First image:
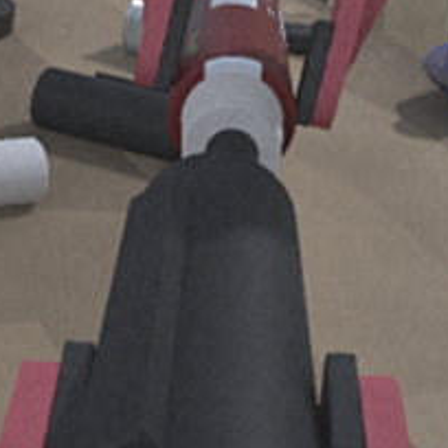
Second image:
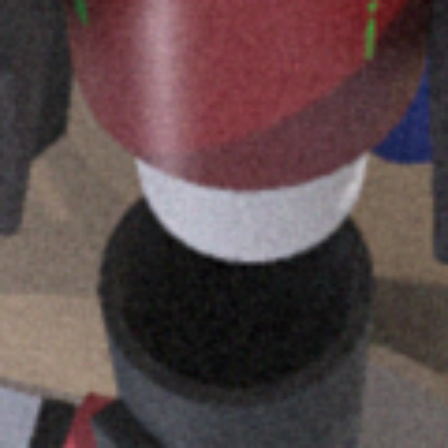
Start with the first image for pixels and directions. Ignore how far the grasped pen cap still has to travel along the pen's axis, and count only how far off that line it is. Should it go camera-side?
Yes.
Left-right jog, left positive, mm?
-2 mm
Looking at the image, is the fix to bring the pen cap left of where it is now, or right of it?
The fix is to bring it right.
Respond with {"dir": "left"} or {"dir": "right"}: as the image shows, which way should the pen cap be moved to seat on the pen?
{"dir": "right"}
